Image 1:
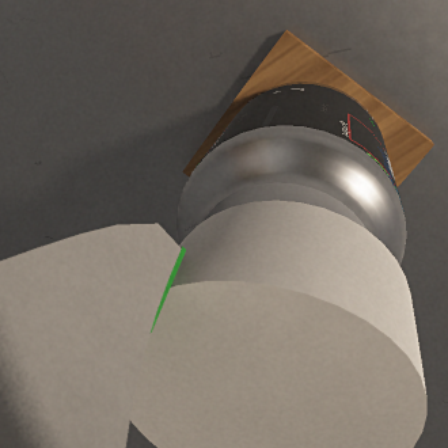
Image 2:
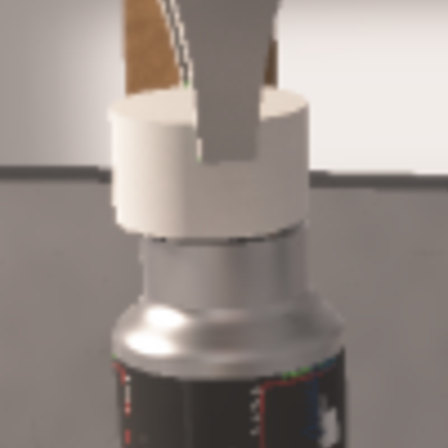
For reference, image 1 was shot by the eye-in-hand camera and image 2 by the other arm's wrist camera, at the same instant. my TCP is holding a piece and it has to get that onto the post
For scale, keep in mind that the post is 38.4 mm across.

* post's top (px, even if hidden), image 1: (275, 308)
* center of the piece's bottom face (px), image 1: (286, 311)
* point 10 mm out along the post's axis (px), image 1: (268, 344)
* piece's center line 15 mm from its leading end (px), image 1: (271, 365)
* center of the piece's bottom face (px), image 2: (212, 212)
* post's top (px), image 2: (224, 222)
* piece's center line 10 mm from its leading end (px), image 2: (211, 169)
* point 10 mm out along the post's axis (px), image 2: (223, 179)
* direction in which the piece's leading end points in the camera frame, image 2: [0.00, 0.95, 0.32]
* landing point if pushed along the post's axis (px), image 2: (212, 223)
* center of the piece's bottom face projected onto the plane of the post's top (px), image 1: (287, 302)
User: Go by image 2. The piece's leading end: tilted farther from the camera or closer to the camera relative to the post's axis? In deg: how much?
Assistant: 5° farther
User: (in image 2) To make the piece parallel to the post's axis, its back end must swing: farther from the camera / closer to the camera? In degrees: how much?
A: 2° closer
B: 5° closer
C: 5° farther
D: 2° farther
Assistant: C
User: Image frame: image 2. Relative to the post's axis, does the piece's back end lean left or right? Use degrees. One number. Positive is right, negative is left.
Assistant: 0
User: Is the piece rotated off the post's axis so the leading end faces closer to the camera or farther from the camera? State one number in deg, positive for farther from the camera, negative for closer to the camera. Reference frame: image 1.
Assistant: +4
